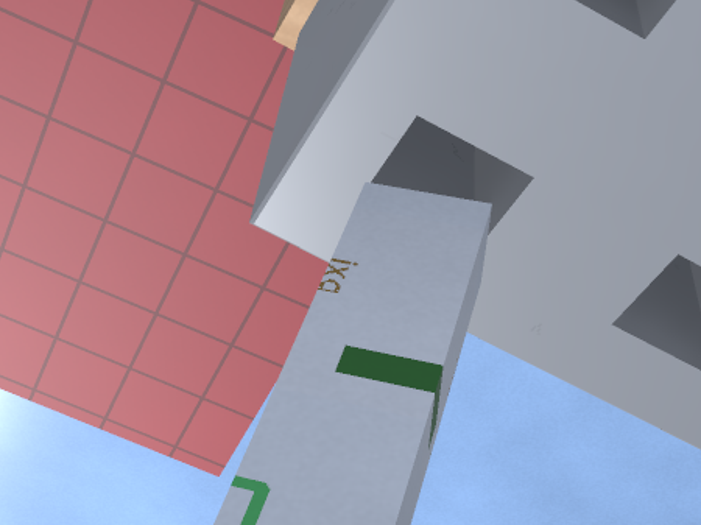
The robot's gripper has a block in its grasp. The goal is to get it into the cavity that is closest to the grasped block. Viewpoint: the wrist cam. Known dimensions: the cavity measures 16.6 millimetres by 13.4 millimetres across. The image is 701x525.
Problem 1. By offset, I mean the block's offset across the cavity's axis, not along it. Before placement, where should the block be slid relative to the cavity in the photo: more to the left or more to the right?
It should be slid more to the right.
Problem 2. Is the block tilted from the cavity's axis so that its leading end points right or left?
right
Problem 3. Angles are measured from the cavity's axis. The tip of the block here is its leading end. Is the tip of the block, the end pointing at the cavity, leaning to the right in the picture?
Yes
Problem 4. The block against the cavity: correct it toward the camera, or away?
away
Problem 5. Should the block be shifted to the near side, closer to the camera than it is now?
No
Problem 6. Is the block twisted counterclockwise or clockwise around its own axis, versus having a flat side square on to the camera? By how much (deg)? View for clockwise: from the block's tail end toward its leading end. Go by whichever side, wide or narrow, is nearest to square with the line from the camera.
11° counterclockwise
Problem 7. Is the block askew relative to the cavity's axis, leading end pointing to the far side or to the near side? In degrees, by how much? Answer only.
2° to the near side
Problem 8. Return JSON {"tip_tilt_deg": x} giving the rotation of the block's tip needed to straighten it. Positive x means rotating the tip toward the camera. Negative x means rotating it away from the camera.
{"tip_tilt_deg": -2}
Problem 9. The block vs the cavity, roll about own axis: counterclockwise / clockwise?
counterclockwise
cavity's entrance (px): (446, 186)
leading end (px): (424, 231)
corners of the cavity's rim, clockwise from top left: (417, 115), (534, 177), (473, 253), (361, 195)
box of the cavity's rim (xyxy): [361, 115, 534, 253]
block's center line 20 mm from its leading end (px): (385, 340)
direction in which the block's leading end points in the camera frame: [0.32, -0.62, 0.72]
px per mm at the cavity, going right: 8.1
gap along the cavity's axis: 1.14 cm
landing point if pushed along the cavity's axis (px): (428, 179)
